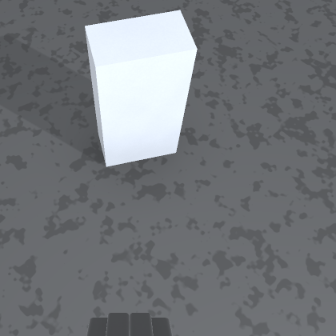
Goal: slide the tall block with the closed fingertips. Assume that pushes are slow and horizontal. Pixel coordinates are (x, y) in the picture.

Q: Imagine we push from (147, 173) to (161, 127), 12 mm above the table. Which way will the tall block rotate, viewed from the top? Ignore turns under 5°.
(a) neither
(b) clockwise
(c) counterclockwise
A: c
